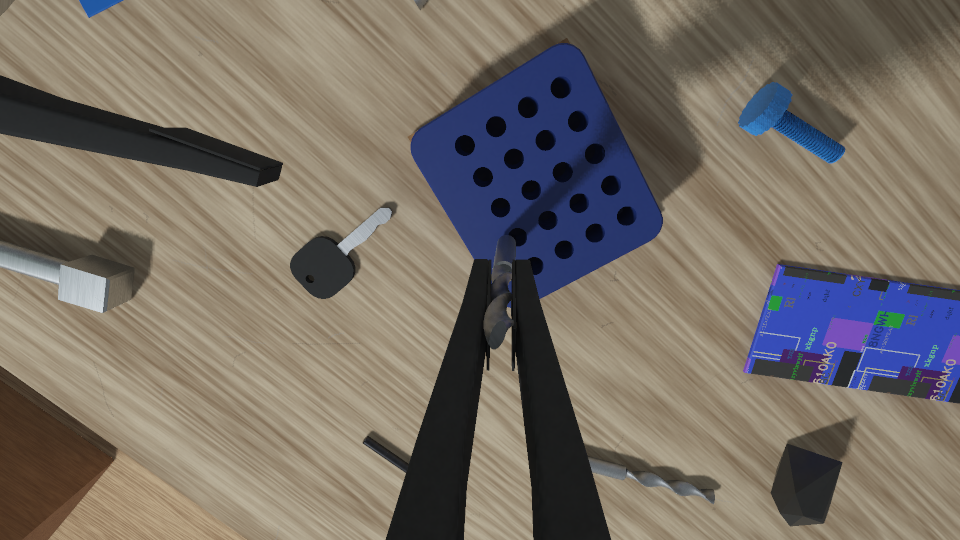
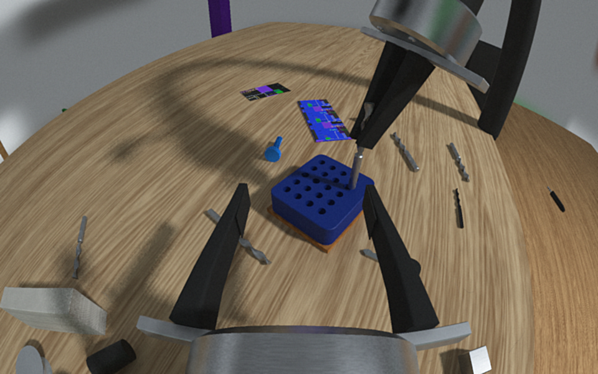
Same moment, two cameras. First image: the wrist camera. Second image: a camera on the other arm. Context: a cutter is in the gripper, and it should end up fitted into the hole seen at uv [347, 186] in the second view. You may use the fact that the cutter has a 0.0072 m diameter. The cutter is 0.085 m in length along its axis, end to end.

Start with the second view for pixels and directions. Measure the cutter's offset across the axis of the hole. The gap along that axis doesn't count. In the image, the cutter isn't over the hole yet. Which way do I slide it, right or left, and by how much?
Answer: Left, 4.1 mm
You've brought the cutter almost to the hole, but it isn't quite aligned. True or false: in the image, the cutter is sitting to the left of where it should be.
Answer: False
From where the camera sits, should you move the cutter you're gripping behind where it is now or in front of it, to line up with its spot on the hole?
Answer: Behind
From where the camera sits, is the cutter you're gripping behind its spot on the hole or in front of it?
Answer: In front
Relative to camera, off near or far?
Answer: Near
